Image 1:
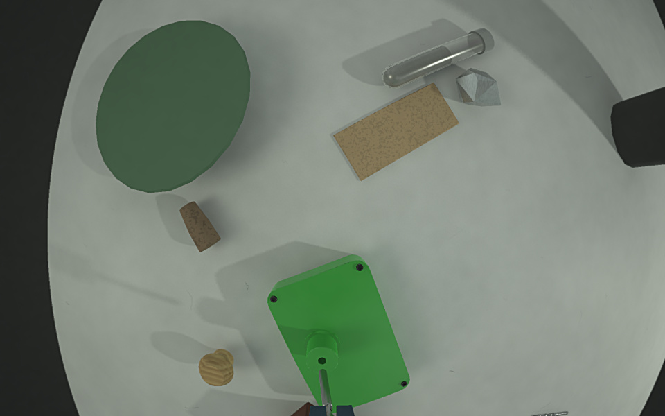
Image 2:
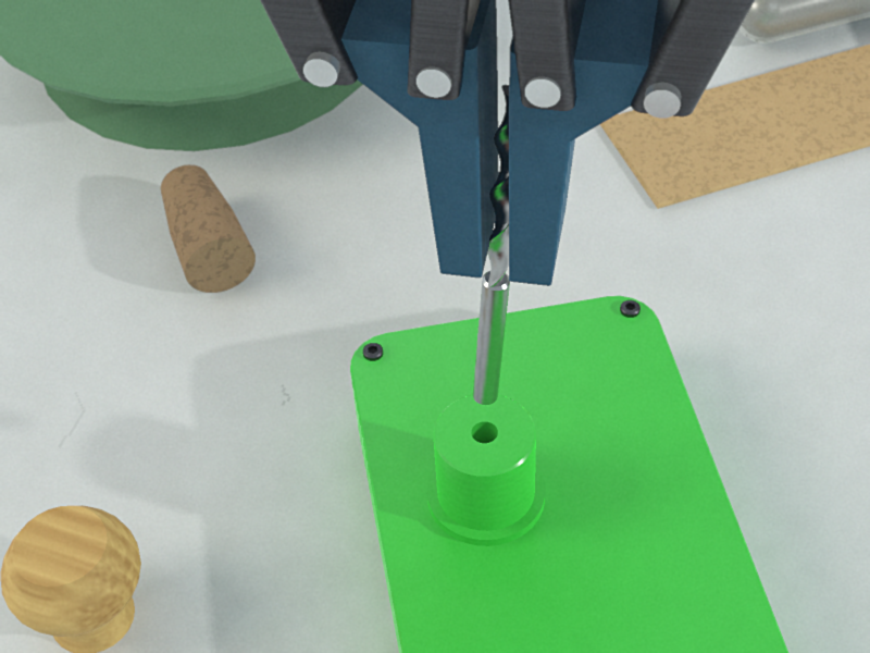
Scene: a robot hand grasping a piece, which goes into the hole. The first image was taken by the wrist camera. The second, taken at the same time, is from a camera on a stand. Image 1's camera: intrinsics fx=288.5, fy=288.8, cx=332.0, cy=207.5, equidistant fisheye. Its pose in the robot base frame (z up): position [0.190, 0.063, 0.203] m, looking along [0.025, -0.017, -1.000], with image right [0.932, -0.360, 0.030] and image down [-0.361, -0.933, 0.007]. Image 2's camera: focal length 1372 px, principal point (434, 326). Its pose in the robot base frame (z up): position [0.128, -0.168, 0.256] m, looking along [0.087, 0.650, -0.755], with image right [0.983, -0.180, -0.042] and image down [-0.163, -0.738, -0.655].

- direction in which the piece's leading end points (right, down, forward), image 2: [-0.03, 0.64, 0.77]
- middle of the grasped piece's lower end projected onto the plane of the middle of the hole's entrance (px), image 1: (322, 361)
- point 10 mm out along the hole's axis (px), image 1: (322, 369)
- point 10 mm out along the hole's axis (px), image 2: (483, 398)
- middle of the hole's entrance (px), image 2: (484, 432)
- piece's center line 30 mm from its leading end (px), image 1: (327, 405)
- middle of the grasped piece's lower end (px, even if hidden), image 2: (485, 396)
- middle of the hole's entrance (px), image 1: (322, 361)
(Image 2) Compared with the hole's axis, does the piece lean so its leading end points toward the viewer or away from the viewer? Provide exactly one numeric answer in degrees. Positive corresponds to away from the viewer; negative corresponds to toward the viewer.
1
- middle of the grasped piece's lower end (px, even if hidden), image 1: (322, 371)
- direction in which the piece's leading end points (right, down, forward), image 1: [-0.10, -0.01, 0.99]
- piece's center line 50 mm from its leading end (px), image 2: (504, 194)
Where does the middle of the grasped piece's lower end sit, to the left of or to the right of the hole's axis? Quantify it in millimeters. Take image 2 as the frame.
right, 0.3 mm
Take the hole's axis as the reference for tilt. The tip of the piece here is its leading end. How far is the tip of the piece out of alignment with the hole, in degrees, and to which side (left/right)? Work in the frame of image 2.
4 degrees, left
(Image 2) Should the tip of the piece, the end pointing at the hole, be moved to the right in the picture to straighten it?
Yes
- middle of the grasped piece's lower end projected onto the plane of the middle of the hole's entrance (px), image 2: (486, 434)
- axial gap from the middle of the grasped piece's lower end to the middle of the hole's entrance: 11.4 mm
